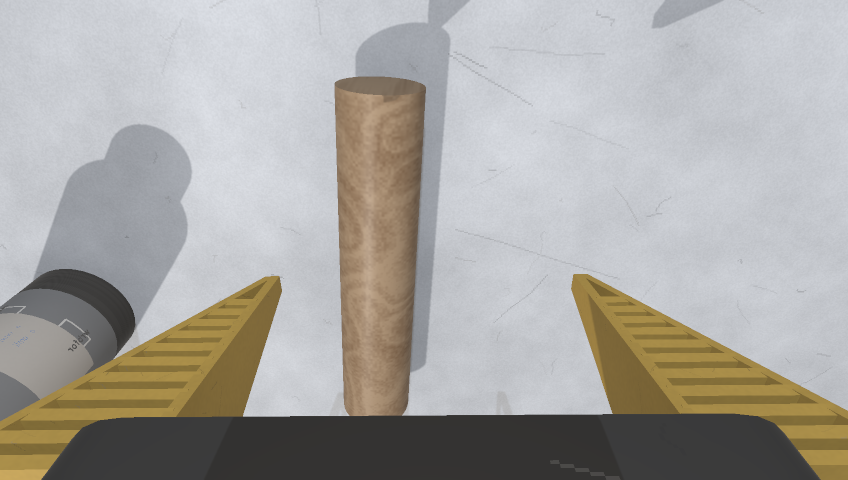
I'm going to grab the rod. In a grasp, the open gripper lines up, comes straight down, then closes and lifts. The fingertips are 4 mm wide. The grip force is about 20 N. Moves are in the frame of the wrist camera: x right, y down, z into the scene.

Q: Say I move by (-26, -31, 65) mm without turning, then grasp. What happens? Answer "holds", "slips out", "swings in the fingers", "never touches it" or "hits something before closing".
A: holds
